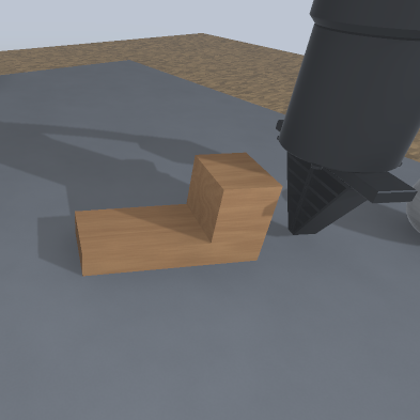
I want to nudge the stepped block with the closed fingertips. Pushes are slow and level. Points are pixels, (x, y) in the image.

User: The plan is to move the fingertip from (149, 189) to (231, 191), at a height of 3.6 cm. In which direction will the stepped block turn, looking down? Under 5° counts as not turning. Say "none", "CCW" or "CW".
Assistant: none
